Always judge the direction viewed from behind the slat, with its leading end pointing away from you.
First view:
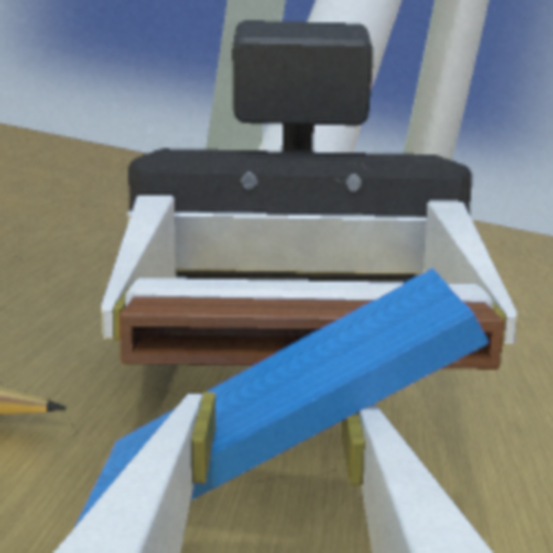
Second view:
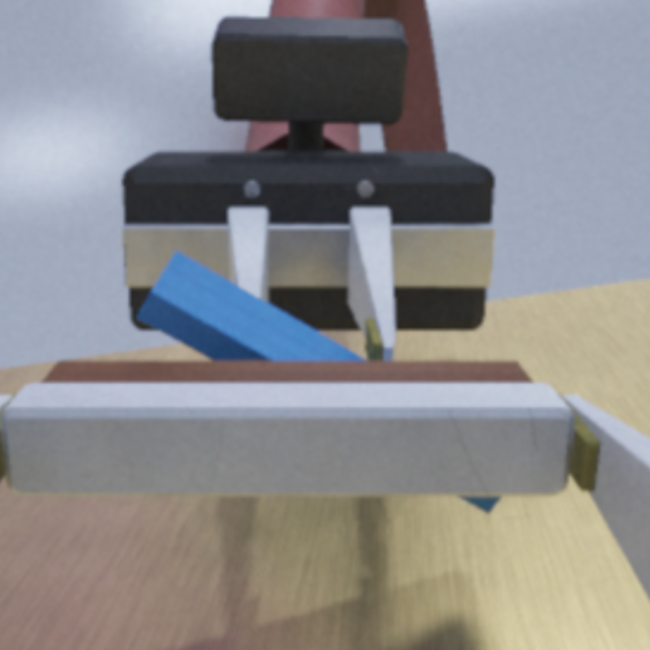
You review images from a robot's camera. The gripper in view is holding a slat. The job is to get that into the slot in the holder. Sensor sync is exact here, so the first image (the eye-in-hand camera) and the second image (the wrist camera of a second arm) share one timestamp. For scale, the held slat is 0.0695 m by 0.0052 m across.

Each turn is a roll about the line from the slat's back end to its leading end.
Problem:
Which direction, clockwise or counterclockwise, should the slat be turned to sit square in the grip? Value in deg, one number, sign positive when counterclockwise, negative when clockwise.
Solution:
-31
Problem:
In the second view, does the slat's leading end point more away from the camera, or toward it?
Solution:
toward
